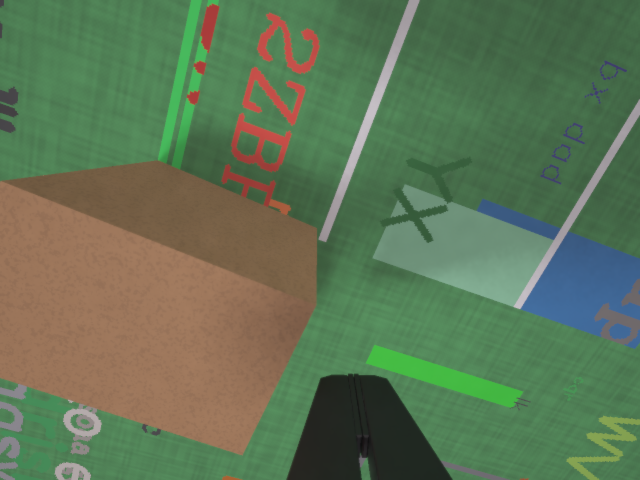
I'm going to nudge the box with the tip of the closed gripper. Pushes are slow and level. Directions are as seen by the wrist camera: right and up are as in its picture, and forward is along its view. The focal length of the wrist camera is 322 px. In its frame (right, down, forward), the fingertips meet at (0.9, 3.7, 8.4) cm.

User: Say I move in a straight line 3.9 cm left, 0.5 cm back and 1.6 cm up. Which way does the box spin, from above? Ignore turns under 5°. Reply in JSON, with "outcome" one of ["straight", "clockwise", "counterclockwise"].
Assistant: {"outcome": "straight"}

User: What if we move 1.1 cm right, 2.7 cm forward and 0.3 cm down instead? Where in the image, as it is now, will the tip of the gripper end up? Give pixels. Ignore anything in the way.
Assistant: (376, 356)
